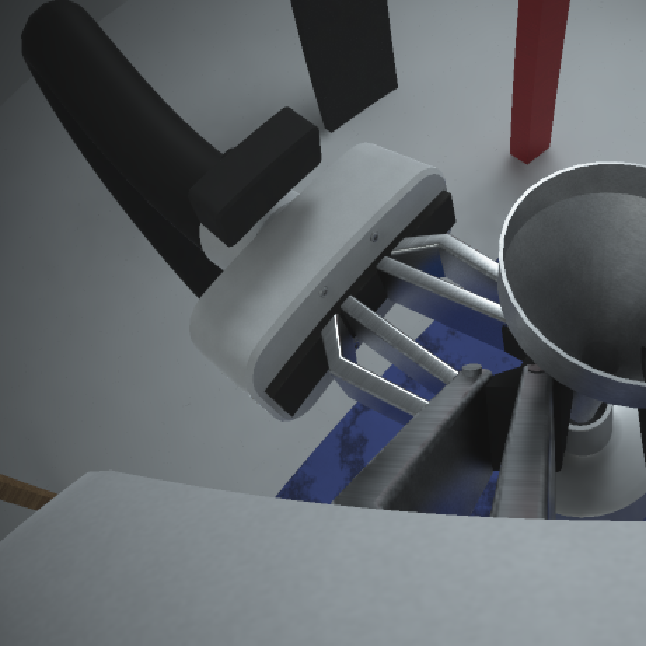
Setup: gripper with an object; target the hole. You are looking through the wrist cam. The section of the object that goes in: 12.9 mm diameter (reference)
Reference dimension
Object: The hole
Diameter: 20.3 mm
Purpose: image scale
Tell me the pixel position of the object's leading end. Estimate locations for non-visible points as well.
(580, 408)

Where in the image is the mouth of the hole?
(580, 400)

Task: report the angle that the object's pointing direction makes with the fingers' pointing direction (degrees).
48

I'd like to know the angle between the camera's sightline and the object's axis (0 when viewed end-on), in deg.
24

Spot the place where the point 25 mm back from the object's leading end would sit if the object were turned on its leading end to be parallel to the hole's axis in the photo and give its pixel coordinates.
(577, 372)

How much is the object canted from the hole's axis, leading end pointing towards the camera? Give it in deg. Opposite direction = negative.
-3

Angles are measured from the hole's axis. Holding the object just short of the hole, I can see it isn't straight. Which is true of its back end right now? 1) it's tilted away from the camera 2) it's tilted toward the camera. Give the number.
2

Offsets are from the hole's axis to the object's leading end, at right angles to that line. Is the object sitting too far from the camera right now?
No

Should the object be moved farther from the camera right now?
Yes

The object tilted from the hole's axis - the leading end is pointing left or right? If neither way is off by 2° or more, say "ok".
left

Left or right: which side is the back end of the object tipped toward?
Right
